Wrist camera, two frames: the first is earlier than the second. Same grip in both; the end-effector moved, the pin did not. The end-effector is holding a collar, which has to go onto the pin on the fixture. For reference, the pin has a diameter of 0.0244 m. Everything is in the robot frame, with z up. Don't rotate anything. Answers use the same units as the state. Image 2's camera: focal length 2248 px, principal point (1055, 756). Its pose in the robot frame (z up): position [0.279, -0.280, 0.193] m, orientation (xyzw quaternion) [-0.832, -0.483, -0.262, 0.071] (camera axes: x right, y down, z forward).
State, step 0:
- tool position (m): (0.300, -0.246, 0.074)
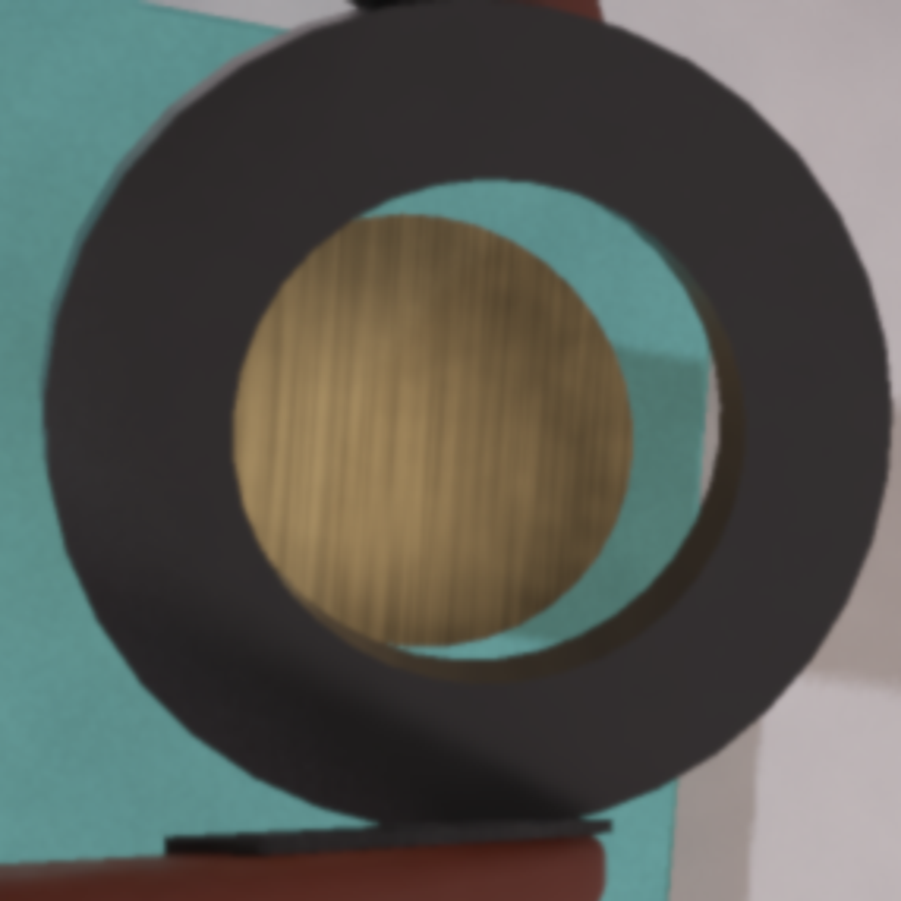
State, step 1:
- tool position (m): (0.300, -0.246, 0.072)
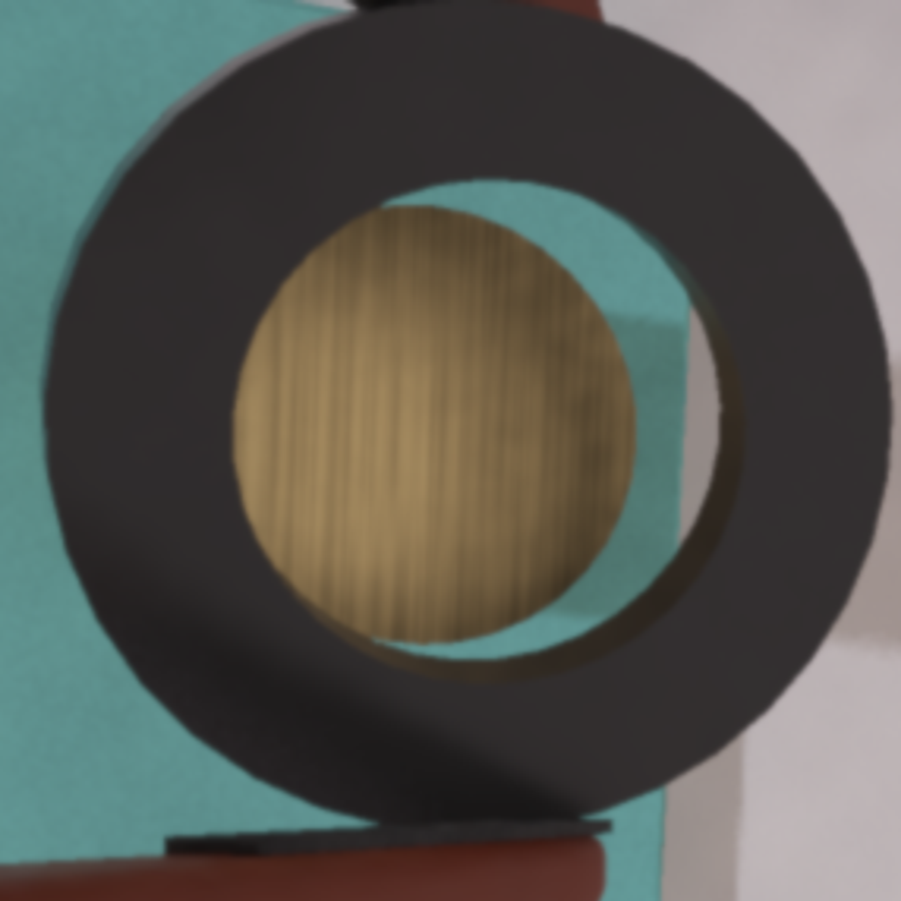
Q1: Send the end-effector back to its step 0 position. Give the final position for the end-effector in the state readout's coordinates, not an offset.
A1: (0.300, -0.246, 0.074)
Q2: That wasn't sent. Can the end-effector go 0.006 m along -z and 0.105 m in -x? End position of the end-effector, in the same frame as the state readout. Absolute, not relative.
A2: (0.195, -0.246, 0.066)
